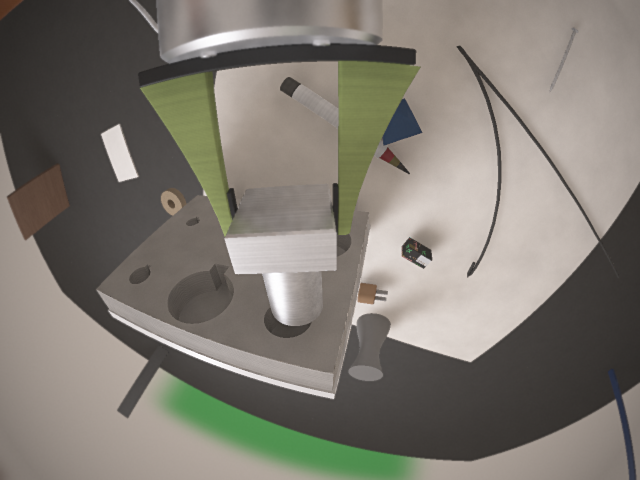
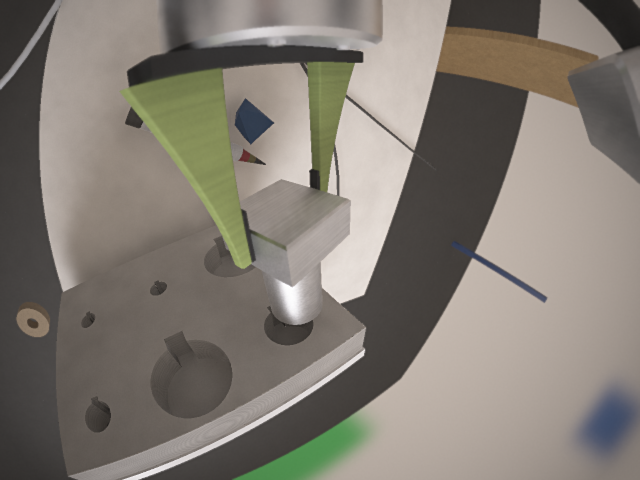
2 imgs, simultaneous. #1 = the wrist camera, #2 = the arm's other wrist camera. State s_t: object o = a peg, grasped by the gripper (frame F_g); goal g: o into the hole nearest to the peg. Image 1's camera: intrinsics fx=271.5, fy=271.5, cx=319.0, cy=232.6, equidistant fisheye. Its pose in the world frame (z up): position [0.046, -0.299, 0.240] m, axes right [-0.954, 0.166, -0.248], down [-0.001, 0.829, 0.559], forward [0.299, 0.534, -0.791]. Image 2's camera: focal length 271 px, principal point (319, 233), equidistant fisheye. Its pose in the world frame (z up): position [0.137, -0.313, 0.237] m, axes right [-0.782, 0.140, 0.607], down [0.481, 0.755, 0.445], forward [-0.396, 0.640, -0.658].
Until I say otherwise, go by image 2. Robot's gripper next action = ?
Roll the peg 16.2° clockwise, as seen from its rear end. Shift the peg 0.0068 m left and 0.0031 m toward the camera. Then guide it straight in.
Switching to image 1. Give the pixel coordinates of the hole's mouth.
(288, 317)
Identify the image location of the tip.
(297, 306)
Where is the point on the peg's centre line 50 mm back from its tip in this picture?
(287, 237)
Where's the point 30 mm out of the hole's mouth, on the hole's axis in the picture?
(282, 285)
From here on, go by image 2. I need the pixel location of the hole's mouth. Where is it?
(288, 324)
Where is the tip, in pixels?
(296, 304)
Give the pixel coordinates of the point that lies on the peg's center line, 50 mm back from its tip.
(287, 237)
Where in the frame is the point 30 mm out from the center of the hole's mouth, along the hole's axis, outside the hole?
(283, 292)
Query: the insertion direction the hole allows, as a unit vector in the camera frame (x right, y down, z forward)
[0.02, 0.82, 0.57]
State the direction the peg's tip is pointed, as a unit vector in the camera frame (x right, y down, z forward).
[0.04, 0.81, 0.58]
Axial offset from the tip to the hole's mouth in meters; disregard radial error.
0.0146 m
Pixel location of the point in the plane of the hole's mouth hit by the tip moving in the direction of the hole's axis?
(298, 319)
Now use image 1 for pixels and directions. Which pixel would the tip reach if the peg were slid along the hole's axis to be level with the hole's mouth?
(298, 320)
